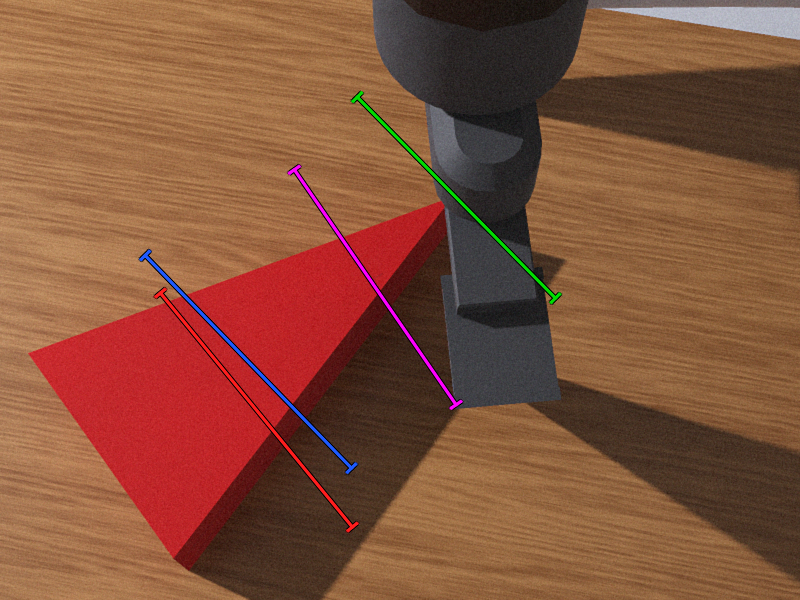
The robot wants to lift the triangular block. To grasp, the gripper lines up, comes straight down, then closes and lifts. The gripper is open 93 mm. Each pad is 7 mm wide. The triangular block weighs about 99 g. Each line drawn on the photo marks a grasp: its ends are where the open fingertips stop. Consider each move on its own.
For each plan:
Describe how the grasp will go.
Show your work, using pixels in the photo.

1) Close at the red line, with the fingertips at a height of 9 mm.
Open fingertips: (160, 293) and (352, 527)
Way in: clear.
The fingers overlap it by 14 mm from their tips.
Width at the pads: 50 mm
Once gripped, the pads press on it about 15° from head-on.
Weight: about 99 g
Center of mass: (228, 374), 1 mm horizontally from the middle of where it's gripped
The pads can hold that.
Answer: It's held firmly, and lifts cleanly.

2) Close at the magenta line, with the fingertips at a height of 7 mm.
Open fingertips: (294, 169) and (456, 404)
Way in: clear.
The fingers overlap it by 17 mm from their tips.
Width at the pads: 20 mm
Once gripped, the pads press on it about 15° from head-on.
Weight: about 99 g
Center of mass: (228, 374), 52 mm horizontally from the middle of where it's gripped
The pads can hold that.
Answer: It's held firmly, and lifts cleanly.
